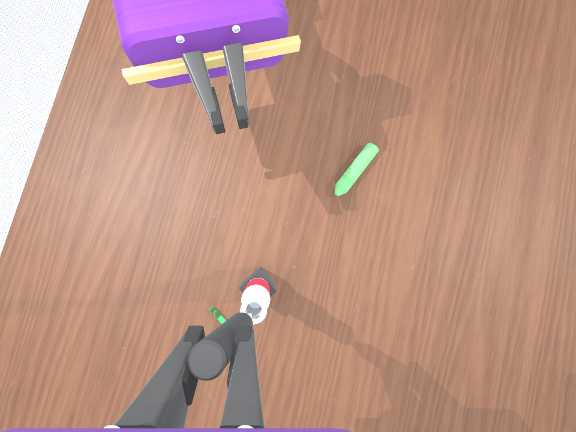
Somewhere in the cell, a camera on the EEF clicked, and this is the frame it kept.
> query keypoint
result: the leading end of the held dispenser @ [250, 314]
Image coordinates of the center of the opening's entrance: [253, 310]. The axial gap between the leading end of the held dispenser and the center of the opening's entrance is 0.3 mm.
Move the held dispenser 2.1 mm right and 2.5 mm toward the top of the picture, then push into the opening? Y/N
No. Swing the held dispenser's rear end 6° right and 4° toward the bottom of the picture, pivoting on its tip. Then make that move, and slide it straight in.
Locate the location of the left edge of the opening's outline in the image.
[245, 310]
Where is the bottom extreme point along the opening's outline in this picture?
[253, 319]
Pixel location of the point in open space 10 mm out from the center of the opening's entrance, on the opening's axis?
[253, 313]
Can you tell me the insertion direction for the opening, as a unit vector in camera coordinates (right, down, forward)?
[-0.06, 0.09, 0.99]
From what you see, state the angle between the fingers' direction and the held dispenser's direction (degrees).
35°
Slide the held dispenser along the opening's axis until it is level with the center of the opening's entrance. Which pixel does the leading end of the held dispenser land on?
[250, 314]
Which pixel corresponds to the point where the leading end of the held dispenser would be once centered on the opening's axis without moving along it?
[253, 310]
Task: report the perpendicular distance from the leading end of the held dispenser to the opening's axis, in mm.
3.3 mm
